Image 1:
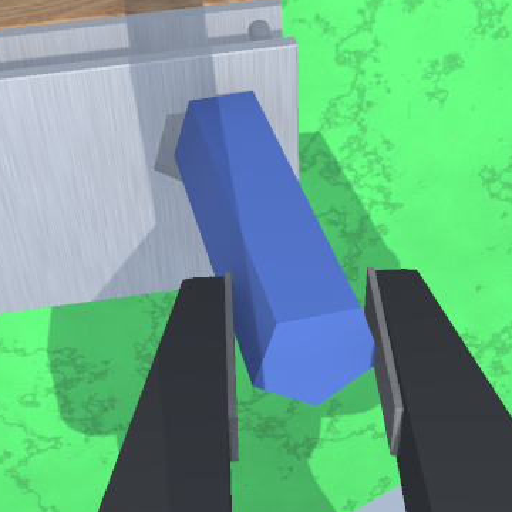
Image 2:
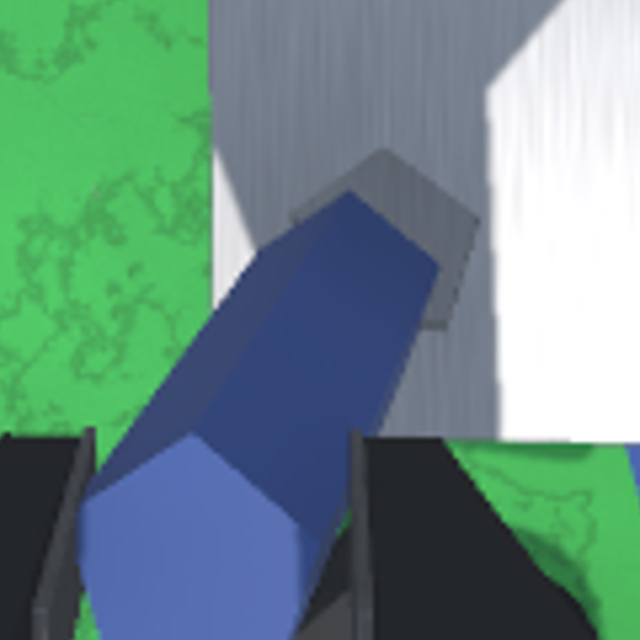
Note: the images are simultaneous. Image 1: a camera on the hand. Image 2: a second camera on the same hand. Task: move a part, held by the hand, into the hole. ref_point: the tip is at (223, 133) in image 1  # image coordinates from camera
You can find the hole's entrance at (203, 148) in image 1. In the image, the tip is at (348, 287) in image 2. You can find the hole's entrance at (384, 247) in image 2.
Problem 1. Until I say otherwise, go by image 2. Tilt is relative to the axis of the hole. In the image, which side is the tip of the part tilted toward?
Right
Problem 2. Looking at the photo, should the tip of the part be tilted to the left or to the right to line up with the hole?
To the left.
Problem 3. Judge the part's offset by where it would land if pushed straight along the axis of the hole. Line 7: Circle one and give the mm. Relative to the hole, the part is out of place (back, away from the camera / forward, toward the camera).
Back, away from the camera, 5.5 mm
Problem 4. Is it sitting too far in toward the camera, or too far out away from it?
Too far out away from it
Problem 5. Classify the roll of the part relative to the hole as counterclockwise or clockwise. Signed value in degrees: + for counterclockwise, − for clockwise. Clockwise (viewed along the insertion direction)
-1.2
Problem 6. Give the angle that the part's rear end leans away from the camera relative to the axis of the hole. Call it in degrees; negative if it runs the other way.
1.6
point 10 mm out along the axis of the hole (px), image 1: (209, 174)
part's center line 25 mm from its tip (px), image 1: (250, 197)
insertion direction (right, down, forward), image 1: [-0.13, -0.64, 0.76]
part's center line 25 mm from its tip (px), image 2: (305, 365)
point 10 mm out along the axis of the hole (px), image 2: (378, 274)
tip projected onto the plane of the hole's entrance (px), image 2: (349, 283)
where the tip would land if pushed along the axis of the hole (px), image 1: (222, 129)
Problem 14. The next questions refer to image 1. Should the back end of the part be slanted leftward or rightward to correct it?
It should be slanted leftward.
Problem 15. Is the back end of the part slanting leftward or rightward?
It slants rightward.
